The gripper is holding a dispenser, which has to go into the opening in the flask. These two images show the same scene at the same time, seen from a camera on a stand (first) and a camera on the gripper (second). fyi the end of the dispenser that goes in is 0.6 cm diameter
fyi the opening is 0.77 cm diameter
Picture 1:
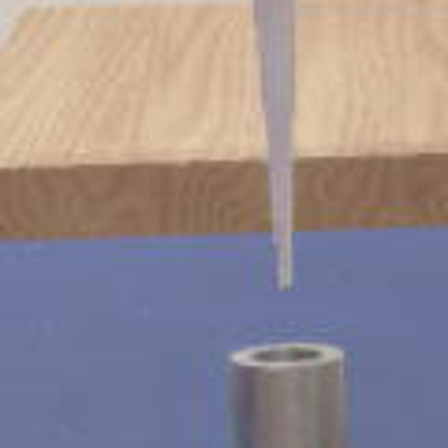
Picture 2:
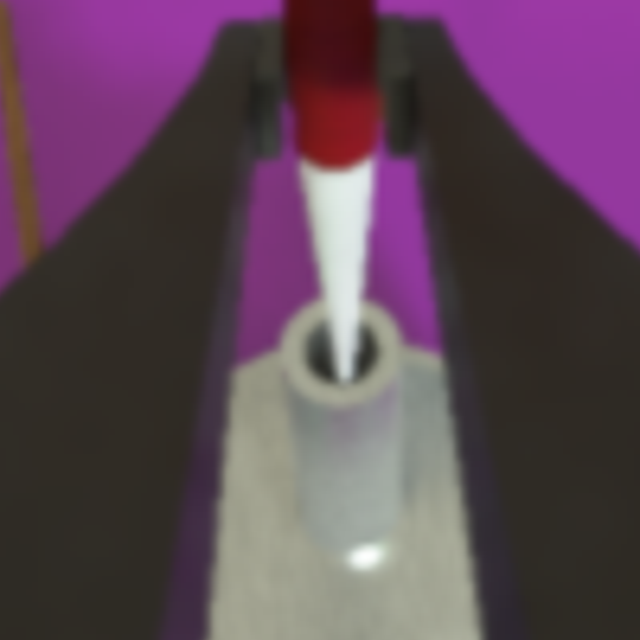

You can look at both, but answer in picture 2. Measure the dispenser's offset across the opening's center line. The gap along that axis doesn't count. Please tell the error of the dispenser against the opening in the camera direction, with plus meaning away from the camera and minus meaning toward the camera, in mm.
-6 mm
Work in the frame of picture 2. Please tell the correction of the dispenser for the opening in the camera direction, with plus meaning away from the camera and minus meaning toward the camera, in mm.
+6 mm
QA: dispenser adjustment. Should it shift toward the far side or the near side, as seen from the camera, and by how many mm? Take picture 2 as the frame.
Far side, 6 mm
